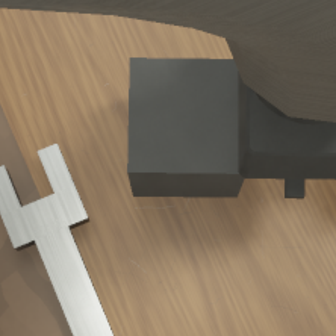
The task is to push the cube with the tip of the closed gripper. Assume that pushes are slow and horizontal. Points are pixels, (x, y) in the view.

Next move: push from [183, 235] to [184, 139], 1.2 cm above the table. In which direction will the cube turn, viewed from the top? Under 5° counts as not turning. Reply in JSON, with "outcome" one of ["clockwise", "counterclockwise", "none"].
{"outcome": "none"}
